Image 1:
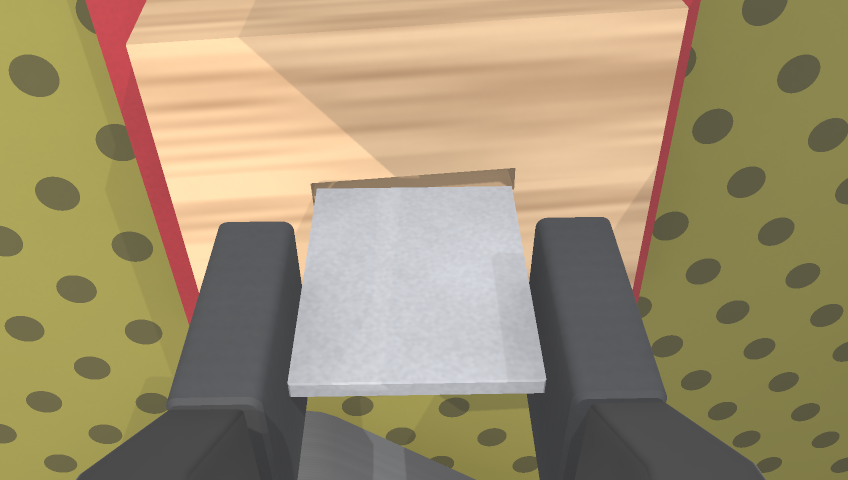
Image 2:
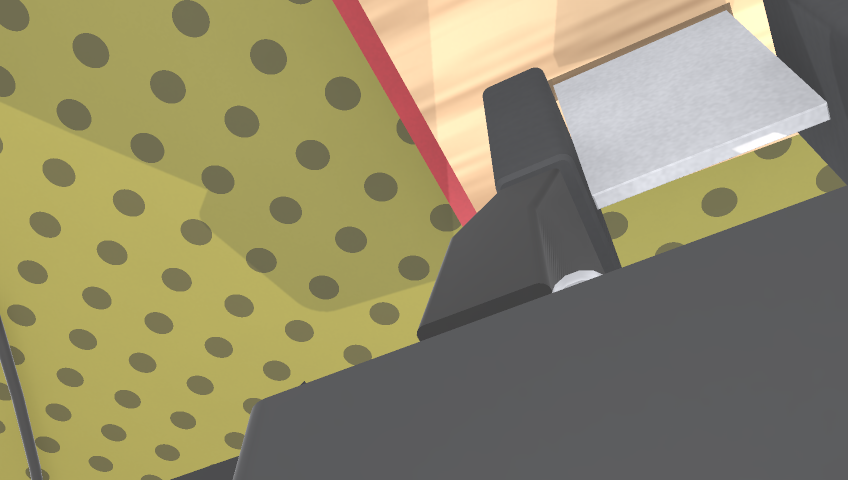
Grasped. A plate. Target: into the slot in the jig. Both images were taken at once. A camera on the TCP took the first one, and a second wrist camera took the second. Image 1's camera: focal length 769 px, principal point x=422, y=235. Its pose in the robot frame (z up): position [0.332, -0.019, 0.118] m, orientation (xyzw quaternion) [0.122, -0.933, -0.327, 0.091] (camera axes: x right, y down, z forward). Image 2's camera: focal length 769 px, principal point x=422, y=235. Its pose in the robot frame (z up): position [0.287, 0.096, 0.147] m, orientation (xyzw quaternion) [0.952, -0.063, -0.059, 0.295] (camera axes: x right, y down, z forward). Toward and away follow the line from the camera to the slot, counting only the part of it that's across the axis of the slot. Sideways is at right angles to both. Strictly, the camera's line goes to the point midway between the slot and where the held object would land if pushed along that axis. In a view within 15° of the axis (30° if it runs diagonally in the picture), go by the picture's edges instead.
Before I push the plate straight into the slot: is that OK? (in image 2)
Not yet. Swing the plate's back end 4.2 degrees left, pivoting on its leading end. Then push it straight in.
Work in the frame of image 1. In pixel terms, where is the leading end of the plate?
x=414, y=193
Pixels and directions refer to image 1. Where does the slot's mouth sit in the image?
x=414, y=186
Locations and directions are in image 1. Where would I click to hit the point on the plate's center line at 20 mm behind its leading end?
x=415, y=283
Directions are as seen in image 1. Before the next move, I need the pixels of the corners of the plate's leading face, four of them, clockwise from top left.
x=316, y=187, x=511, y=185, x=510, y=198, x=318, y=200
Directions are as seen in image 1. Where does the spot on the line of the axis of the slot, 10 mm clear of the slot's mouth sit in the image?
x=419, y=227
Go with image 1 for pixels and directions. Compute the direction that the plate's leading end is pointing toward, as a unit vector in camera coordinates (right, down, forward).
[-0.02, -0.64, 0.77]
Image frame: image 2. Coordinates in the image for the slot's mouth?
x=638, y=54
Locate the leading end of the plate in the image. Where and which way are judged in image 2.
x=639, y=54
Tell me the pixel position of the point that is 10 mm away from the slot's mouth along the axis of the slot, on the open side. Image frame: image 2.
x=648, y=78
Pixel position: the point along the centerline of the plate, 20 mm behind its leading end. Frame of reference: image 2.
x=670, y=103
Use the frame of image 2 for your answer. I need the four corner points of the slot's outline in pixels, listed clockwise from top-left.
x=546, y=81, x=729, y=2, x=736, y=25, x=555, y=101
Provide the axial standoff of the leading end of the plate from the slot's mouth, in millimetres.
1
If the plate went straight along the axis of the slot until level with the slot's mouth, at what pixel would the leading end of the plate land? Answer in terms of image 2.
x=638, y=52
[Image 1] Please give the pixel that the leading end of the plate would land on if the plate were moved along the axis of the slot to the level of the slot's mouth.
x=413, y=188
